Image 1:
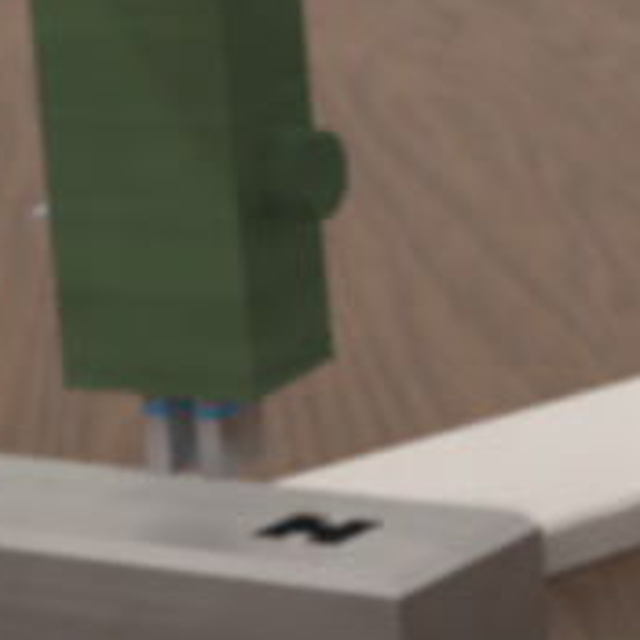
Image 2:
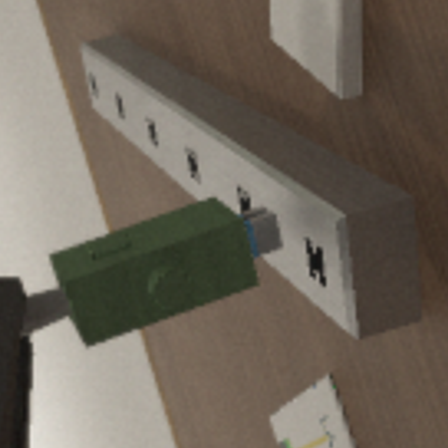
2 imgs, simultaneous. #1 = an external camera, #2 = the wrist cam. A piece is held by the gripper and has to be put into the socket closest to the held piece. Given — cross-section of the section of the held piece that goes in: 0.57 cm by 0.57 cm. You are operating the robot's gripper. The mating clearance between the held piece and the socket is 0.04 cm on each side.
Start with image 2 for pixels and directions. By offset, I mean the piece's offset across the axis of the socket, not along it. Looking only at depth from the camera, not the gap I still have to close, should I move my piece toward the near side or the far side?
Toward the near side.

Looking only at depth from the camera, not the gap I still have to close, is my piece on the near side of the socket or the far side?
It's on the far side.

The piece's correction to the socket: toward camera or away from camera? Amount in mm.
Toward camera, 8.1 mm.

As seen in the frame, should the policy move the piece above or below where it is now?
Below

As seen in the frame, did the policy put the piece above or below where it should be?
Above

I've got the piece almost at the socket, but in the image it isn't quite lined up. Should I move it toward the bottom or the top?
bottom

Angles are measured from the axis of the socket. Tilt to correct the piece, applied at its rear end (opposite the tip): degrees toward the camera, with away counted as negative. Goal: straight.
1.9°

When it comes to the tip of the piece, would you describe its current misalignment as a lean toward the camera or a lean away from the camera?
Toward

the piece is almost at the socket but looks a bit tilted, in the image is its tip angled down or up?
its tip is angled up.
